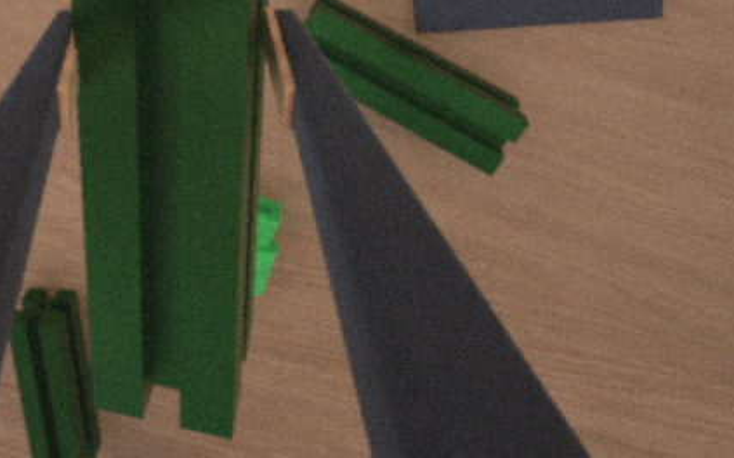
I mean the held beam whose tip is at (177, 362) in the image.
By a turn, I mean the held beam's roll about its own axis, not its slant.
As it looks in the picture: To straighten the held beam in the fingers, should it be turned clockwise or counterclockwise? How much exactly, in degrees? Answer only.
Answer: counterclockwise, 13°
